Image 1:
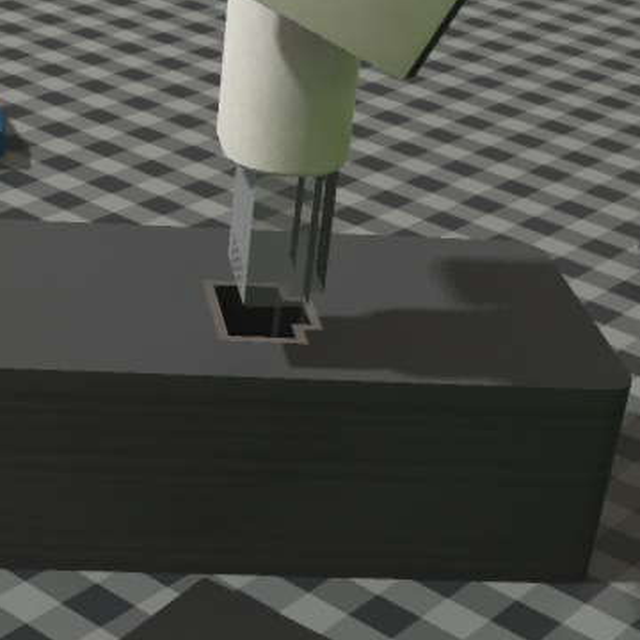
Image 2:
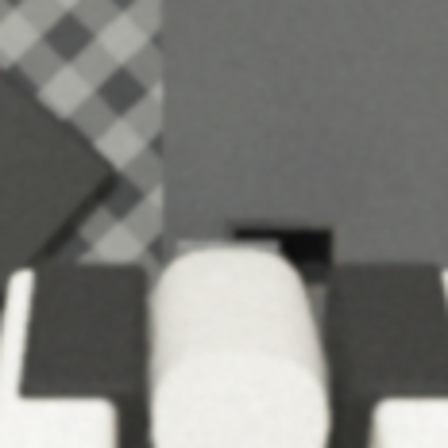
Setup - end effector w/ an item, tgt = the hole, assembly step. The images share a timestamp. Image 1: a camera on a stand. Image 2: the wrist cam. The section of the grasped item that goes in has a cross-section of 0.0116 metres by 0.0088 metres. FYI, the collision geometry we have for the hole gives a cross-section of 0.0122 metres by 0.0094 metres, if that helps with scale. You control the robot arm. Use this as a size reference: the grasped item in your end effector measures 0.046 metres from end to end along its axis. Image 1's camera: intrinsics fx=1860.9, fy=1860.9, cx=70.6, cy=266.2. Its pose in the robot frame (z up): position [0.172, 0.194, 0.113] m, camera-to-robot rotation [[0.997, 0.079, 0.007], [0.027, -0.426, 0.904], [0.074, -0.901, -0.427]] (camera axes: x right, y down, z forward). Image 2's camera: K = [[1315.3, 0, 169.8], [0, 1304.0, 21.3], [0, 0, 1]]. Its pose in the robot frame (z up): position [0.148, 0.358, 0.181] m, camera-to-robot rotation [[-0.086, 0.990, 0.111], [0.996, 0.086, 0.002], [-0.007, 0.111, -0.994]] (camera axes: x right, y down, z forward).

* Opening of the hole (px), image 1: [253, 311]
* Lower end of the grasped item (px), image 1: [267, 282]
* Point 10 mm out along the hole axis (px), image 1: [264, 227]
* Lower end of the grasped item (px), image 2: [226, 269]
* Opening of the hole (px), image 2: [283, 256]
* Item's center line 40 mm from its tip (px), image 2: [237, 393]
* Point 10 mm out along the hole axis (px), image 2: [290, 281]
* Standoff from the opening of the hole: 7.0 mm
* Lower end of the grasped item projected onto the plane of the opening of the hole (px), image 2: [224, 252]
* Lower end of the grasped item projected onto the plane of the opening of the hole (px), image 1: [259, 342]
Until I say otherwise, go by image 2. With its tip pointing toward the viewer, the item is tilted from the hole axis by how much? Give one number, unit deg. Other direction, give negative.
-2
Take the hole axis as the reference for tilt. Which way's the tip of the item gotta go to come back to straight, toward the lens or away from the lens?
Toward
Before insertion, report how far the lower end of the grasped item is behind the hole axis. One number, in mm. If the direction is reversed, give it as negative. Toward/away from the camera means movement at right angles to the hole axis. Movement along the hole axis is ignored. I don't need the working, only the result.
-1.9
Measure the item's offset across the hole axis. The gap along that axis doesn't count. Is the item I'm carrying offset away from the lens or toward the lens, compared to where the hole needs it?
It's offset toward the lens.
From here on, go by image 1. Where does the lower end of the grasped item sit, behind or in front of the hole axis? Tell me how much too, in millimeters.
In front, 7.2 mm
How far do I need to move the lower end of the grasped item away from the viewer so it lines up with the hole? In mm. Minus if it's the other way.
7.2
